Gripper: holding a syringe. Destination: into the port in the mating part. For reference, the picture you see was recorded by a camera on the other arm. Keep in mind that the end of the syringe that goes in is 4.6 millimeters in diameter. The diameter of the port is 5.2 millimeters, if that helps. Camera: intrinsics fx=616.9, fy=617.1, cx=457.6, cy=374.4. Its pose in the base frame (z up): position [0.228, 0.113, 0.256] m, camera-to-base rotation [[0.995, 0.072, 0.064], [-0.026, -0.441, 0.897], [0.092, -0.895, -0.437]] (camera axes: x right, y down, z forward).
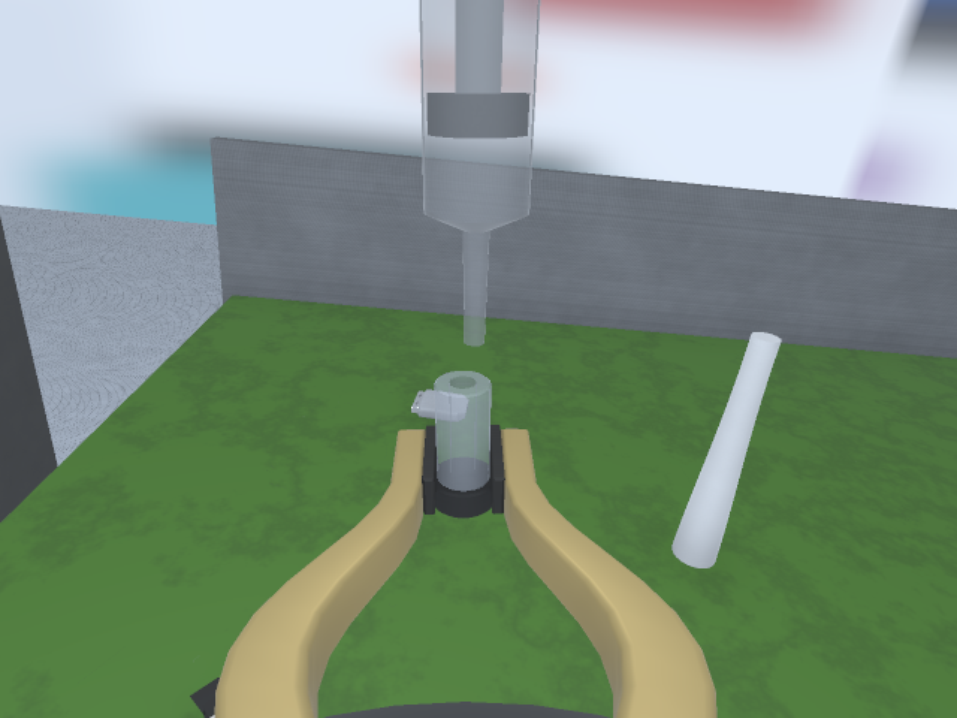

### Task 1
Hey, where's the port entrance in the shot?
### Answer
(462, 382)
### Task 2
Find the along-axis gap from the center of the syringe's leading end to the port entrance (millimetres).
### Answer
9 mm
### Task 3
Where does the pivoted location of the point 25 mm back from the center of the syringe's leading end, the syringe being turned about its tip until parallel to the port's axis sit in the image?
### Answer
(474, 205)
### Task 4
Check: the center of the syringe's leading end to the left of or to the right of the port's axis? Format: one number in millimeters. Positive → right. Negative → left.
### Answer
2
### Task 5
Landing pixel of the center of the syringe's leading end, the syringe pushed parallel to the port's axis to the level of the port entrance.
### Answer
(474, 384)
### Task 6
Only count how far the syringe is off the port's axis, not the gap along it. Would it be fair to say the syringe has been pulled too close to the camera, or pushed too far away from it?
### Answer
pulled
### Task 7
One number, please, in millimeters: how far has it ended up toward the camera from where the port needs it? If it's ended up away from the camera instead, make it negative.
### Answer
+1 mm
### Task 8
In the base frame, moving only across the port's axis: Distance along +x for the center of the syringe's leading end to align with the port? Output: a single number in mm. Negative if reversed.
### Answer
-2
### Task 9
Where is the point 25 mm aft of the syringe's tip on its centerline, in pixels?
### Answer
(476, 204)
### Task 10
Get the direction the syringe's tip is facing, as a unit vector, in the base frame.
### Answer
[0.09, -0.01, -1.00]
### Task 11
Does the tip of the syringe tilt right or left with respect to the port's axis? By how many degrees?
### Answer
Left, 0.7 degrees
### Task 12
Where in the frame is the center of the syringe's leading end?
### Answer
(474, 342)
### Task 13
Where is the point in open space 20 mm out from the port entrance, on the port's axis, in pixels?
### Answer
(462, 282)
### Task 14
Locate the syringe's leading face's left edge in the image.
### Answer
(464, 342)
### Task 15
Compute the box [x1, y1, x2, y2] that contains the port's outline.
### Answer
[449, 376, 476, 388]
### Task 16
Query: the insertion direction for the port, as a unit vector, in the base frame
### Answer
[0.10, 0.01, -0.99]
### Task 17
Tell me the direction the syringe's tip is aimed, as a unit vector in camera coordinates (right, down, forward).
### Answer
[0.00, 0.90, 0.43]
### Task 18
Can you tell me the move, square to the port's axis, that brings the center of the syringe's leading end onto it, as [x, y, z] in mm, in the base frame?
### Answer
[-2.2, 1.1, -0.2]
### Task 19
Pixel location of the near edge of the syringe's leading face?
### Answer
(474, 346)
